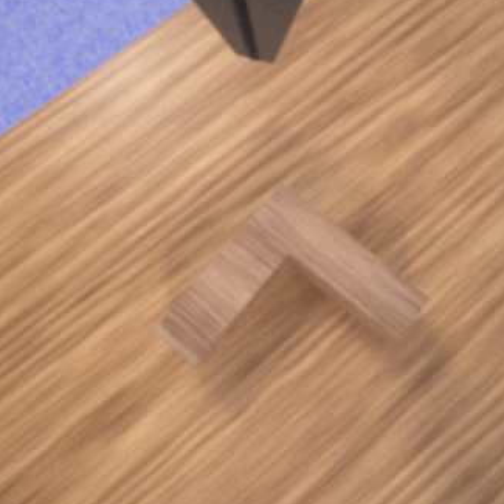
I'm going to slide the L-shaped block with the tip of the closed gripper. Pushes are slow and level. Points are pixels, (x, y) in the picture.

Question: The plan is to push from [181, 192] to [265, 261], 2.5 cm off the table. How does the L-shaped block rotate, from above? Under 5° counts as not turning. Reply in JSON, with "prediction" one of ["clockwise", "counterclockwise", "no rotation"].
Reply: {"prediction": "no rotation"}
